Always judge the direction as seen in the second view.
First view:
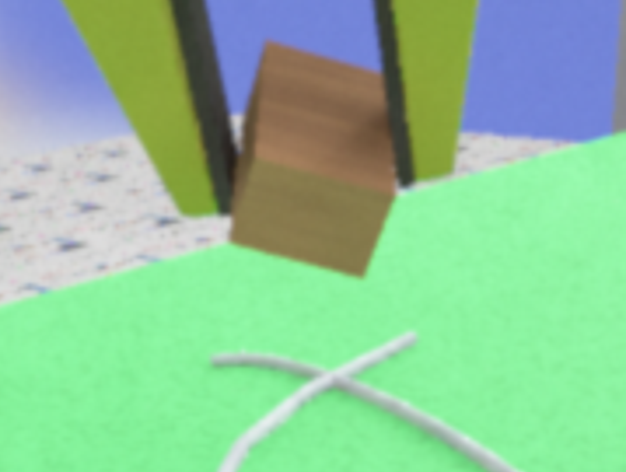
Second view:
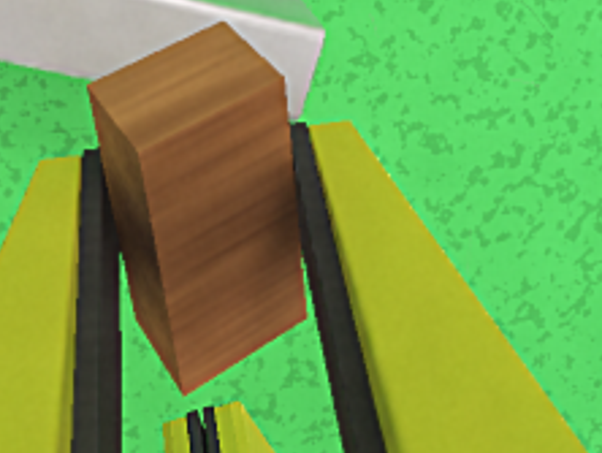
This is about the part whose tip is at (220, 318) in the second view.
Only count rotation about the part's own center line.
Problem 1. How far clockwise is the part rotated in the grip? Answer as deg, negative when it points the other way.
-27
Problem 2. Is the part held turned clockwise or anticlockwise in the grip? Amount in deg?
Anticlockwise, 27°
